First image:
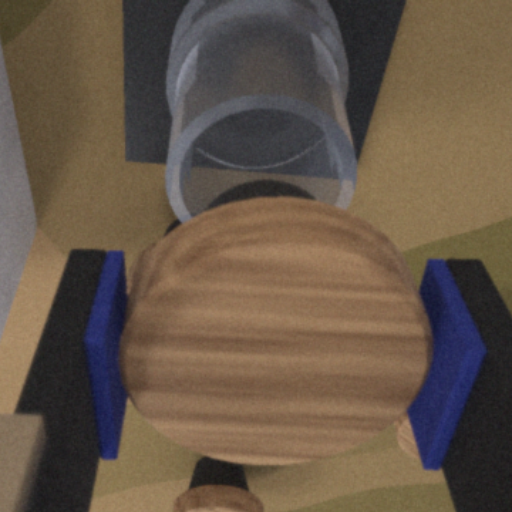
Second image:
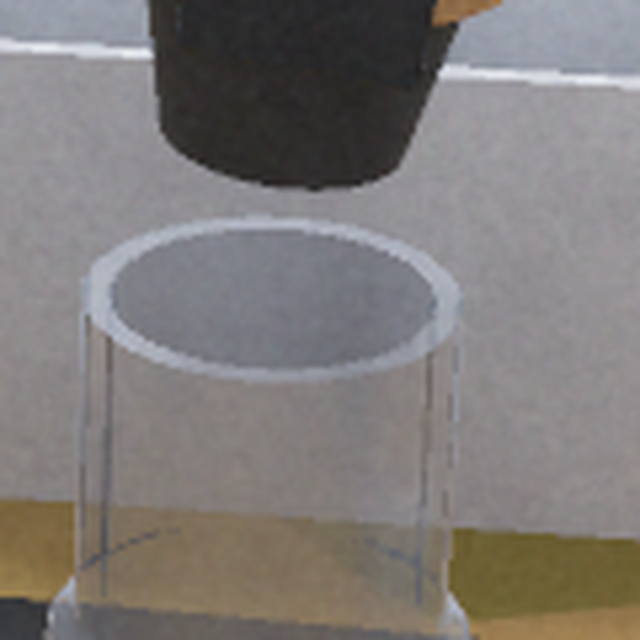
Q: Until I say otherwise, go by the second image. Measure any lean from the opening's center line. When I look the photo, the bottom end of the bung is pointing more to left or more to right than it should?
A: left
